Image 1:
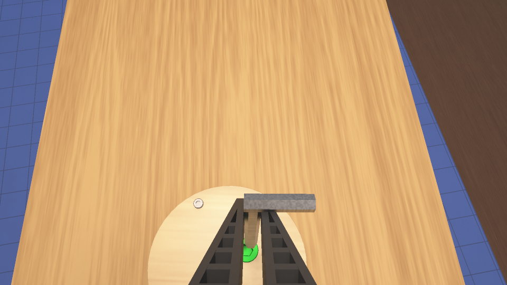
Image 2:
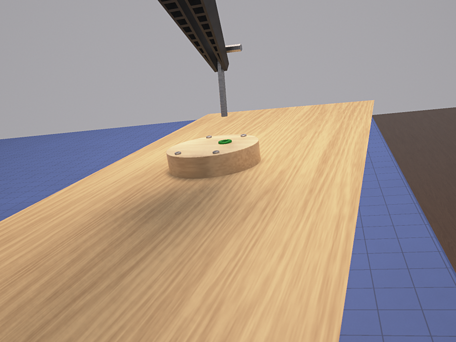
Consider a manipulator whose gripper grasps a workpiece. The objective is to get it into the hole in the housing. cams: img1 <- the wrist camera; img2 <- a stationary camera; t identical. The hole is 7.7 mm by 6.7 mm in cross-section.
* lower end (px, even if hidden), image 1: (250, 242)
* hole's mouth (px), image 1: (246, 249)
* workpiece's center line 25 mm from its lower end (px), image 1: (251, 231)
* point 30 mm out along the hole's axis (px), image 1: (245, 243)
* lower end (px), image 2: (224, 116)
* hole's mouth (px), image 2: (224, 140)
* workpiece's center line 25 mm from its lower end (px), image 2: (222, 92)
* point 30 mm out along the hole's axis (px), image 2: (221, 113)
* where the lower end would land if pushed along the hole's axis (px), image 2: (227, 140)
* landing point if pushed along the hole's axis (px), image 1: (250, 247)
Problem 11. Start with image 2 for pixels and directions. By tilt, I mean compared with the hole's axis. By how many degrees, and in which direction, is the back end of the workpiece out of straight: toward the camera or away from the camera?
5°, away from the camera
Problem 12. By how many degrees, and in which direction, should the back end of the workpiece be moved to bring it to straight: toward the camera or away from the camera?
5°, toward the camera
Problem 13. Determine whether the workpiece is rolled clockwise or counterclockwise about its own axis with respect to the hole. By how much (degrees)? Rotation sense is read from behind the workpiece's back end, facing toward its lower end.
2° counterclockwise
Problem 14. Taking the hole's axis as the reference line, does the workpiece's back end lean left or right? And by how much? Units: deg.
3° right
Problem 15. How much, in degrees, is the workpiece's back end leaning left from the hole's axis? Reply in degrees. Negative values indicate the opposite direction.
-3
